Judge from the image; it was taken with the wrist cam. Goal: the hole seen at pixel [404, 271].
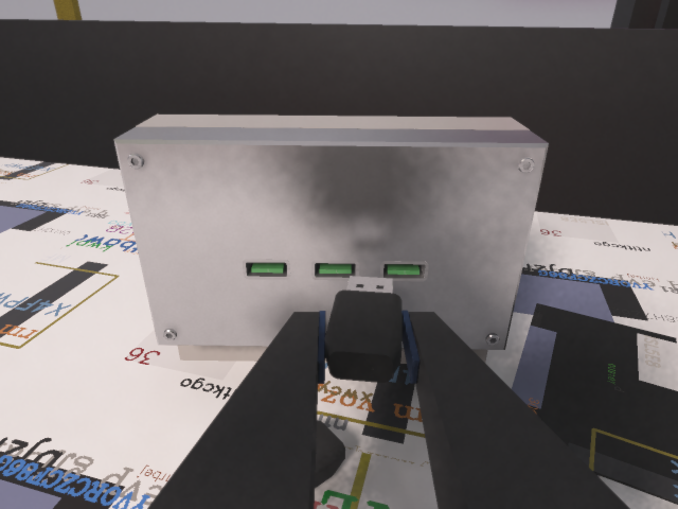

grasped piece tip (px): x=370, y=283
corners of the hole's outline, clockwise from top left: x=383, y=263, x=425, y=264, x=423, y=278, x=383, y=278
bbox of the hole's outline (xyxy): [383, 263, 425, 278]
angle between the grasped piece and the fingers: 8°
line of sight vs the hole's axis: 30°
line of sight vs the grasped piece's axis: 28°
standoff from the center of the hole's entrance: 12.5 mm
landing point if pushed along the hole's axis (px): x=369, y=262
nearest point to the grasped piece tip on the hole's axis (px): x=408, y=293

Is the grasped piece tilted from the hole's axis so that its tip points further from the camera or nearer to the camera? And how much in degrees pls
further, 4°

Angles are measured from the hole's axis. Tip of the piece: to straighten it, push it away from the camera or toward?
Toward

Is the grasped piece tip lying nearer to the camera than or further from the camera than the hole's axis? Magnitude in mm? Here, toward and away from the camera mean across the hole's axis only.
nearer, 4.8 mm

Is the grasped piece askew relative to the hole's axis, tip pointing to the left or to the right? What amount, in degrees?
right, 5°

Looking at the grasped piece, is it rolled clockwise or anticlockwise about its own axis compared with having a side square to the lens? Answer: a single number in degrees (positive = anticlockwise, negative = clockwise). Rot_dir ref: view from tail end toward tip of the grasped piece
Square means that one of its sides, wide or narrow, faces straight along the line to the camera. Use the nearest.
4
